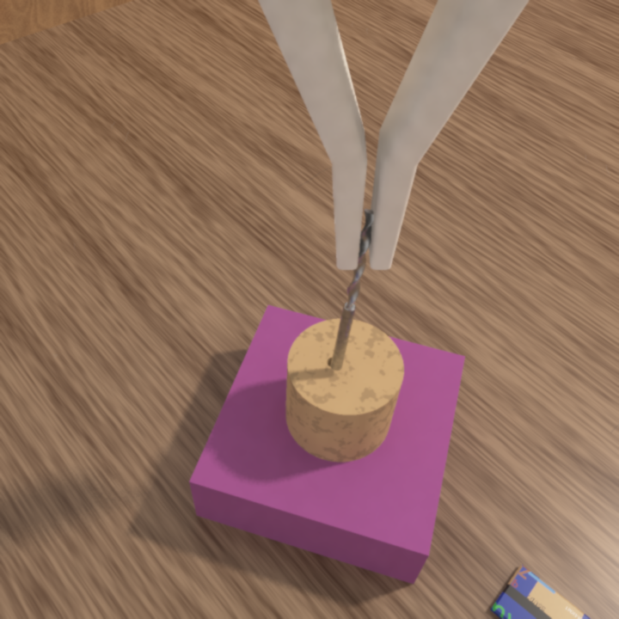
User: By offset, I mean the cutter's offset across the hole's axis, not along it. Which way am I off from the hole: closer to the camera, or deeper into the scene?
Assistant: Closer to the camera.
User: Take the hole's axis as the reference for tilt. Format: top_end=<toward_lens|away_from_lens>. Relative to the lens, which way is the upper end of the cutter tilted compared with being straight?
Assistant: top_end=away_from_lens
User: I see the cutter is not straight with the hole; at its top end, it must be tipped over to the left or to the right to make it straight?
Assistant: It must be tipped to the left.
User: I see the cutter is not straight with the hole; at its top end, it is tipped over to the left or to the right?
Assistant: It is tipped to the right.
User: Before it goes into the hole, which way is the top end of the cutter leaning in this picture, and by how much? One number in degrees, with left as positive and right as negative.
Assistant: -3°
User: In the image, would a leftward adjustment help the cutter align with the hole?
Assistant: Yes
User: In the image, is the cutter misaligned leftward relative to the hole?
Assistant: No
